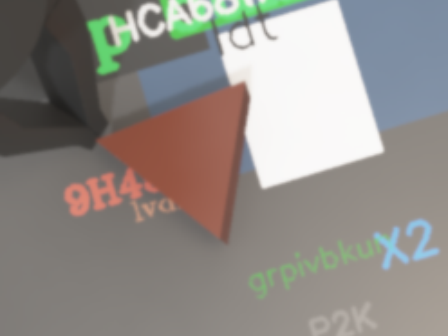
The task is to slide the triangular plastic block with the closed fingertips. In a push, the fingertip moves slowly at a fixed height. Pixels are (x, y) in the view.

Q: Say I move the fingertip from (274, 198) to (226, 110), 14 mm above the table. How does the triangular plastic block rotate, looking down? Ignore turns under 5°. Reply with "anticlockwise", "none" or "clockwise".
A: anticlockwise
